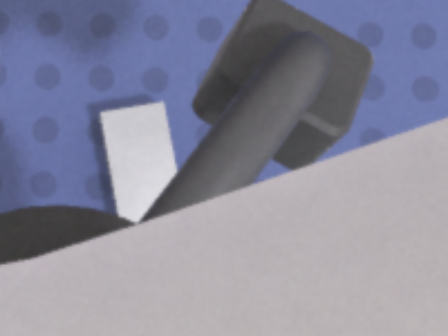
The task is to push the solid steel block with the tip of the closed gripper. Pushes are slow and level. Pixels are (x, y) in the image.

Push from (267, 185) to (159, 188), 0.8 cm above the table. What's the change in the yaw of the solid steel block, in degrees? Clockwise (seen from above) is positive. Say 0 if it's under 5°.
39

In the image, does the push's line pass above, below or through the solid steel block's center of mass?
Below it
